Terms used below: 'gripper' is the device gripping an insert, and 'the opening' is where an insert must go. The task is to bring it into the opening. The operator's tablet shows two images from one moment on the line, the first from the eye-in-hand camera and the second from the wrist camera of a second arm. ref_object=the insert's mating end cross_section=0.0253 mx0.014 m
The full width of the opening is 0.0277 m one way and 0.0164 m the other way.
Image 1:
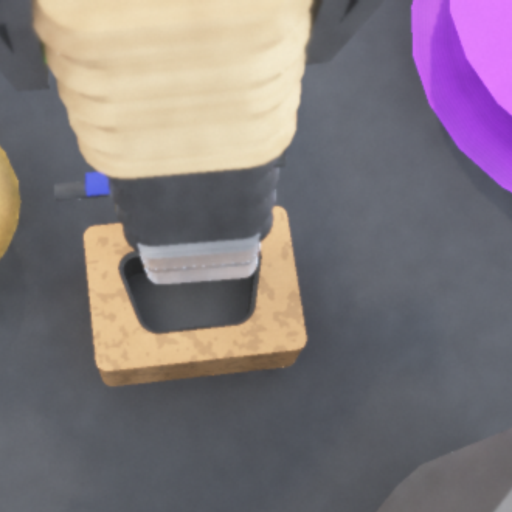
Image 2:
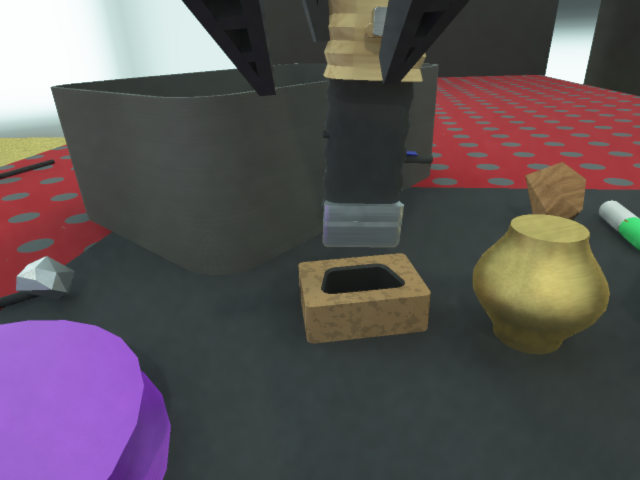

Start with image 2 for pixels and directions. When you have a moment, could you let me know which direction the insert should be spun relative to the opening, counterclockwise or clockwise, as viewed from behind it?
Counterclockwise
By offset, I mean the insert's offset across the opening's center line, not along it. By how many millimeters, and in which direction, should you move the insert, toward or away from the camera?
2 mm away from the camera
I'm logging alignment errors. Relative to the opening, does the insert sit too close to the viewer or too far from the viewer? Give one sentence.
It sits too close to the viewer.
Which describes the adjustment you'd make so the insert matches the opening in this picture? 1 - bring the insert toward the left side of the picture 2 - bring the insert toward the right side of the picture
2
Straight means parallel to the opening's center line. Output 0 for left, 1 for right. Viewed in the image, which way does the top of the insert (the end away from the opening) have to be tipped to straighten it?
0
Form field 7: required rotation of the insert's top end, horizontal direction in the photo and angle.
Left, 4°
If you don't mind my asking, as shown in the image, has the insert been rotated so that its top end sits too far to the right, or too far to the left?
Its top end sits 4° too far to the right.
